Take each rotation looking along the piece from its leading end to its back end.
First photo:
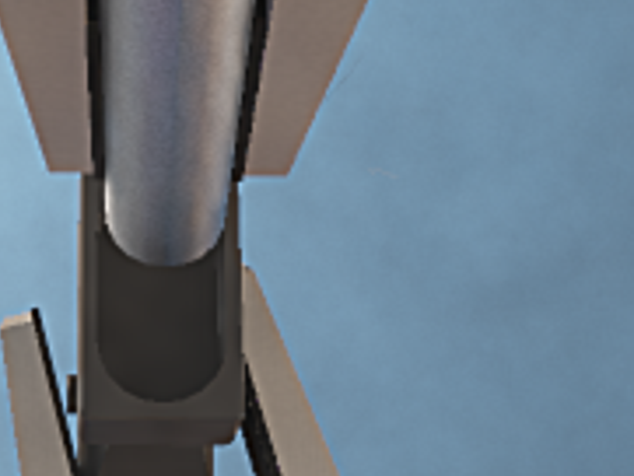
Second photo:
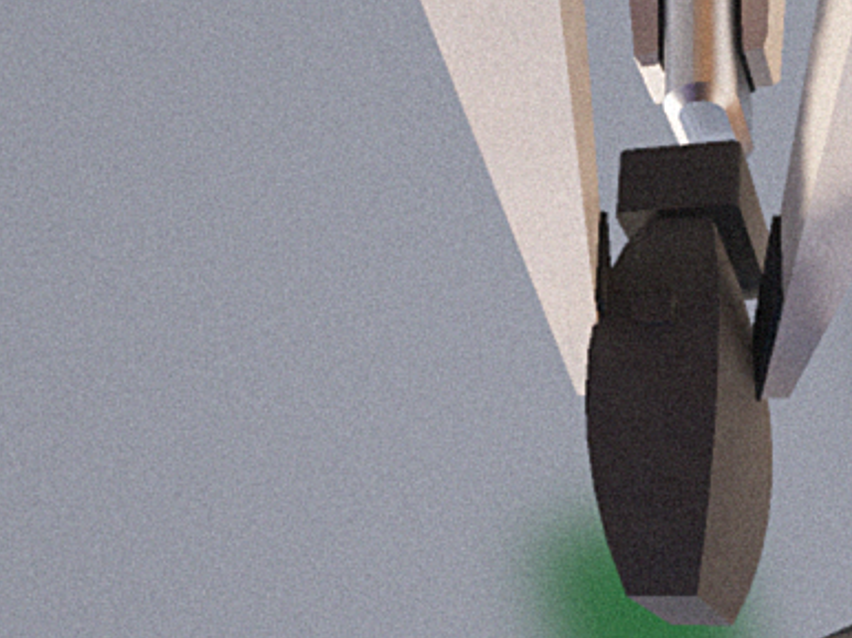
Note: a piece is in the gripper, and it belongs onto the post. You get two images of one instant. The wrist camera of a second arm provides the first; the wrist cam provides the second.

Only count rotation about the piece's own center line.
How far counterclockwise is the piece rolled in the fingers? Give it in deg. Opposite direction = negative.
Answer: -14
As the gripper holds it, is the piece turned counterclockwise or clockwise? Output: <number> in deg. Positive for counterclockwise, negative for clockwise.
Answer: -14
